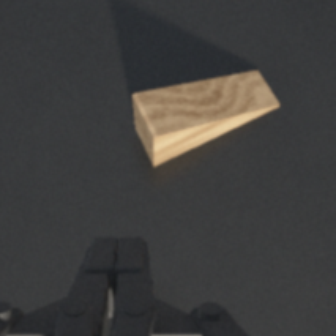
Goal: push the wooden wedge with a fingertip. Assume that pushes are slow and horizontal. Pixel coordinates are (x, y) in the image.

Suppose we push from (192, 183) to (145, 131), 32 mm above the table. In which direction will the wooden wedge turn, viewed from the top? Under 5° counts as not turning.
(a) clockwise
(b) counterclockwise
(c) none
a
